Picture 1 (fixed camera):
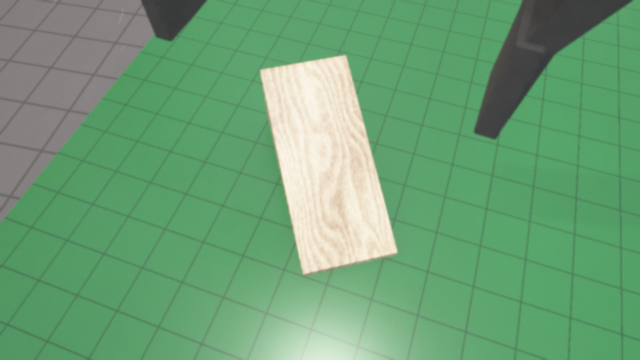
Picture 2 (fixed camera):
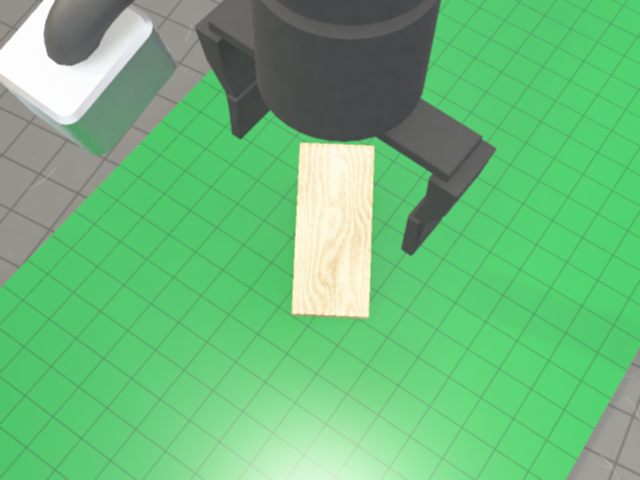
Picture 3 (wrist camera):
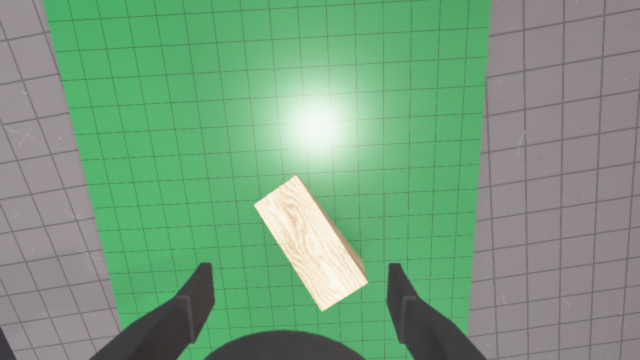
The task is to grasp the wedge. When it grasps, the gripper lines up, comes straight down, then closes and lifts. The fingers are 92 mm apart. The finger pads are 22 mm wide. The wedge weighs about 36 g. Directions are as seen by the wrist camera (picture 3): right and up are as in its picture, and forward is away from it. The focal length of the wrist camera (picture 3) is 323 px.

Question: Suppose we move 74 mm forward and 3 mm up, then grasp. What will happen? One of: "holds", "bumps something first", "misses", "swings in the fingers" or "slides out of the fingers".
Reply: holds

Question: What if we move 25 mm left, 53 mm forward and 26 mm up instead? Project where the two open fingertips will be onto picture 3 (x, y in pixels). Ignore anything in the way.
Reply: (202, 221) and (335, 221)

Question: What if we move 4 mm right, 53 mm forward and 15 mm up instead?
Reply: (244, 236) and (377, 237)
